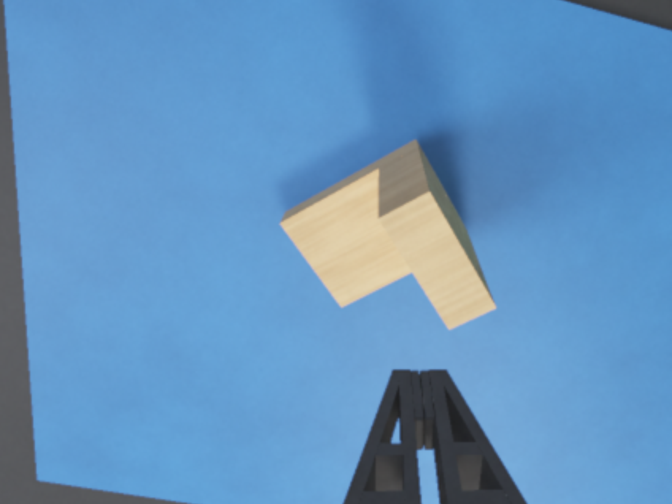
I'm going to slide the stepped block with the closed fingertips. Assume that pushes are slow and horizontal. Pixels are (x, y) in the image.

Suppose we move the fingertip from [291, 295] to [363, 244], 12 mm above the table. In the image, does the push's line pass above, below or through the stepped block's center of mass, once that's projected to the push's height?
Through it

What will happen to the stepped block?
It slides along with almost no turn.
